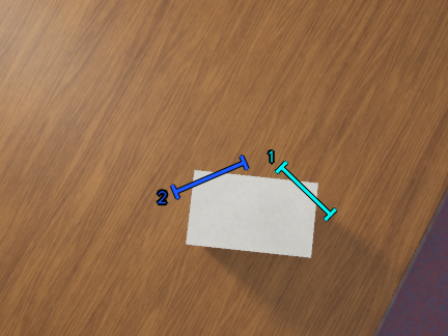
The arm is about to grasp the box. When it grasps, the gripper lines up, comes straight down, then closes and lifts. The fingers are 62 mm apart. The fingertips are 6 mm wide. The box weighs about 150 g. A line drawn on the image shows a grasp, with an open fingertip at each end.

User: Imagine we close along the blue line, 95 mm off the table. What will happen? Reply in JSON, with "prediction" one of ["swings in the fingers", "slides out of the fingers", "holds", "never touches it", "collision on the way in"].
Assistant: {"prediction": "never touches it"}
